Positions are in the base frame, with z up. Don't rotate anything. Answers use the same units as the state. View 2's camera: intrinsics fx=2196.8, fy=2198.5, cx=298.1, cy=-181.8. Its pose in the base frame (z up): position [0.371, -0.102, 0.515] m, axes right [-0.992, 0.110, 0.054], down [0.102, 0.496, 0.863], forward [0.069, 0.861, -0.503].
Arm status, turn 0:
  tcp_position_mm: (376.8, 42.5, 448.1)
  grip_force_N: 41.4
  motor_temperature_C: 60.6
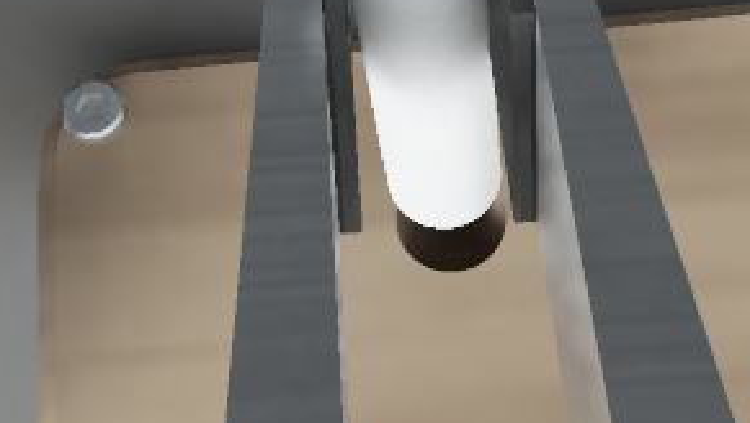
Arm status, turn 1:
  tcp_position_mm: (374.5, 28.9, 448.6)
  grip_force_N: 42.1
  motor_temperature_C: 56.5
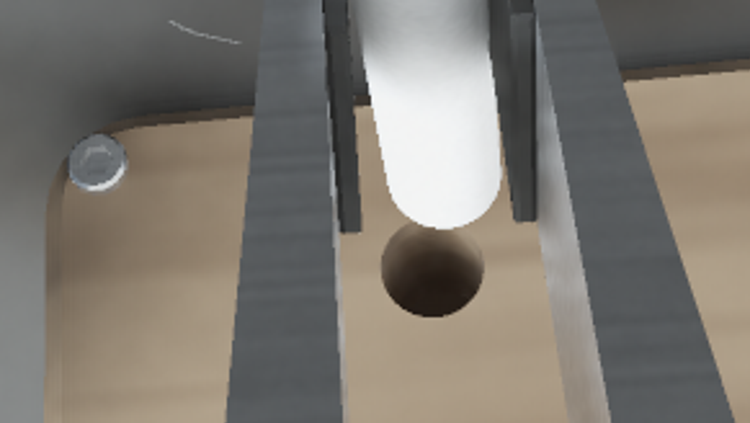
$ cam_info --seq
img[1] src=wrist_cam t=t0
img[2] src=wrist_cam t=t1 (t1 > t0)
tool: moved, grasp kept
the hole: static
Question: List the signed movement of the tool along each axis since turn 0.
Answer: (-2.3, -13.6, 0.5)
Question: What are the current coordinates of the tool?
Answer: (374.5, 28.9, 448.6)
